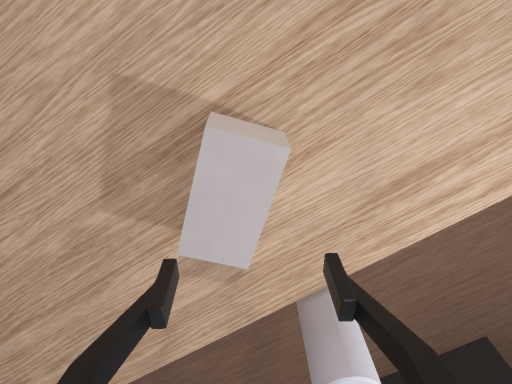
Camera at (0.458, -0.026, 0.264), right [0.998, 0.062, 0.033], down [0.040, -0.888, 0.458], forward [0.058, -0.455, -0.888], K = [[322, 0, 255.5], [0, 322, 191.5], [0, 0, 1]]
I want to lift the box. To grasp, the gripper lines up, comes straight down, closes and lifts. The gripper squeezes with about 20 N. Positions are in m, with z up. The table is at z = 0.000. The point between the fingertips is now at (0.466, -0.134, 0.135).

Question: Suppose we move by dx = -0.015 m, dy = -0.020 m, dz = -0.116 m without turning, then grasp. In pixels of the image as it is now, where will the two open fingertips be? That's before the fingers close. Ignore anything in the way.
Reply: (186, 194) and (272, 192)

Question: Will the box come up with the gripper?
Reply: Yes.
